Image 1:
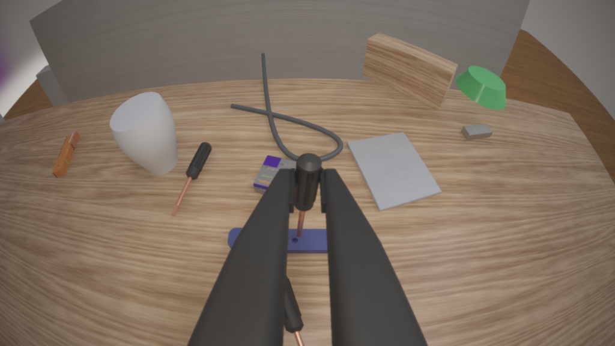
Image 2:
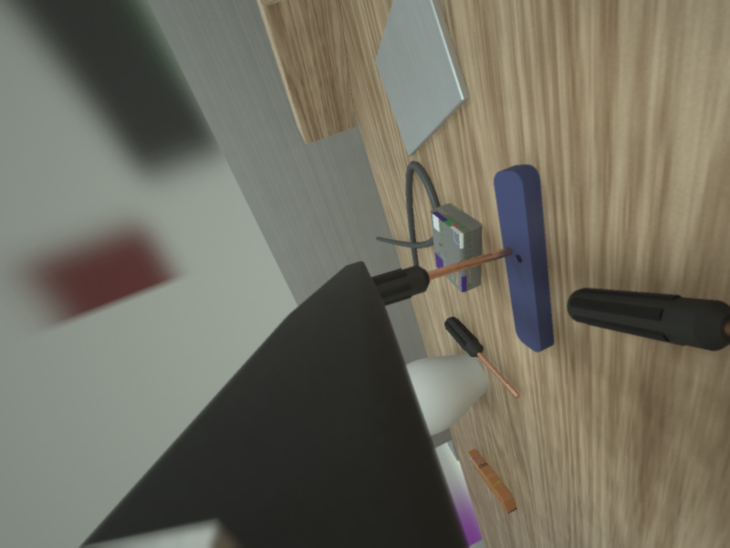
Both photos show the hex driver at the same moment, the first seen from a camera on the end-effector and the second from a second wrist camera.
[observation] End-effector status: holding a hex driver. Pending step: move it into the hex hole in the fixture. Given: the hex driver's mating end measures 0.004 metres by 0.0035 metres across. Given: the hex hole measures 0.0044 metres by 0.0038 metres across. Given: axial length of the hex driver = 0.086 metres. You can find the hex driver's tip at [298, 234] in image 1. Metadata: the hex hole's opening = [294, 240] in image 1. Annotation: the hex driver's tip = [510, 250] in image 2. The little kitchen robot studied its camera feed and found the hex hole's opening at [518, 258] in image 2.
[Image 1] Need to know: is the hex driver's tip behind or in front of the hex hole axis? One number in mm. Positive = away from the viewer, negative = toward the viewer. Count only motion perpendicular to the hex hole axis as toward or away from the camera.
4.0

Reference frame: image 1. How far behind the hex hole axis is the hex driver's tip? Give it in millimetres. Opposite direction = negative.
4.0

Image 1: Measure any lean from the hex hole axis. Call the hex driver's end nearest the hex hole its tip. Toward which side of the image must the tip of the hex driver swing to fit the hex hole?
Right

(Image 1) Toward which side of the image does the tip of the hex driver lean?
Left

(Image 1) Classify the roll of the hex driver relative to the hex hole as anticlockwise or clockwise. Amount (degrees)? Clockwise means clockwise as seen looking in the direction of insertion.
Unclear from this view: somewhere between 29° clockwise and 7° anticlockwise. I'd look again from closer, or from another side.

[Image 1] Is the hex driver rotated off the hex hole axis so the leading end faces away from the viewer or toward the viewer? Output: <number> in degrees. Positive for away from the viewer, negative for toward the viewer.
-2

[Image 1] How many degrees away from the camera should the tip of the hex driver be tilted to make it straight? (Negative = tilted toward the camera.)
2°
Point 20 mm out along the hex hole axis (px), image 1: [293, 228]
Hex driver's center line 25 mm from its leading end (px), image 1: [301, 218]
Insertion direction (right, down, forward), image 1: [0.00, 0.61, 0.79]
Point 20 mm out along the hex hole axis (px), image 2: [480, 275]
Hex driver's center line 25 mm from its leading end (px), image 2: [461, 265]
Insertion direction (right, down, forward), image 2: [0.92, -0.38, 0.11]
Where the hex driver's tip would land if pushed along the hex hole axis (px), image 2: [510, 250]
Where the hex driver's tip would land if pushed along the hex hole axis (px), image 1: [298, 235]

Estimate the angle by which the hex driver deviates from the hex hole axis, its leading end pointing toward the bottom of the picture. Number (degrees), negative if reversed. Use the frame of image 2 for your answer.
6

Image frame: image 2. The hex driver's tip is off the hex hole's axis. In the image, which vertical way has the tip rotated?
Down
